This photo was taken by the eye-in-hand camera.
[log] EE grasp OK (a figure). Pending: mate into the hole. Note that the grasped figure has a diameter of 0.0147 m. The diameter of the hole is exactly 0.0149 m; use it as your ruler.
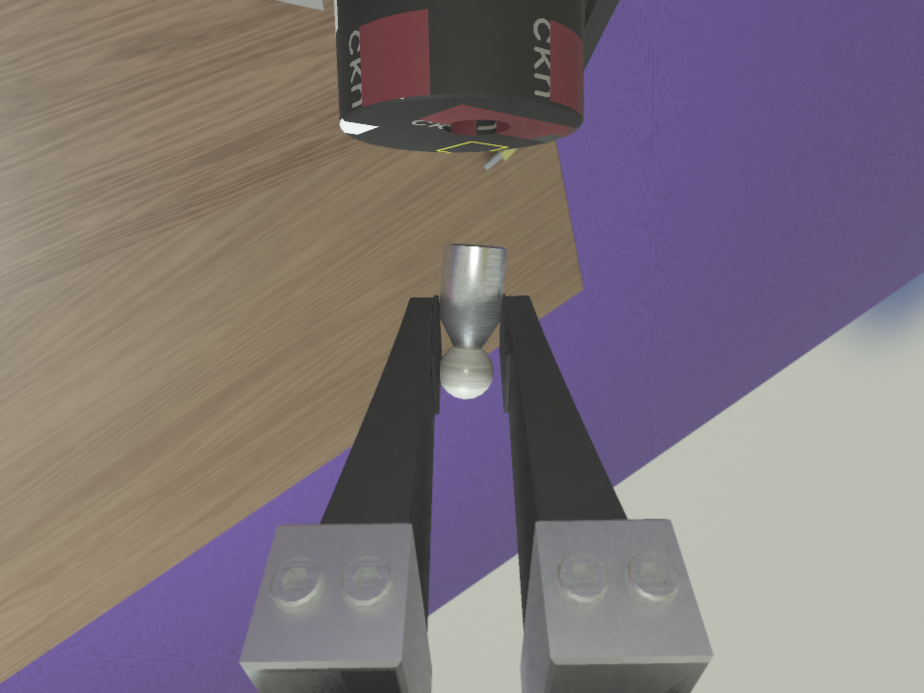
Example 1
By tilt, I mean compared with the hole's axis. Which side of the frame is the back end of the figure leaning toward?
Left

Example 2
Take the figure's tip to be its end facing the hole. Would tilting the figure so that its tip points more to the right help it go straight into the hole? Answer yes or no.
no

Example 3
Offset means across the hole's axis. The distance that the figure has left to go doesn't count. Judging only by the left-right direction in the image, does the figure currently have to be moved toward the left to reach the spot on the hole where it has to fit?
No
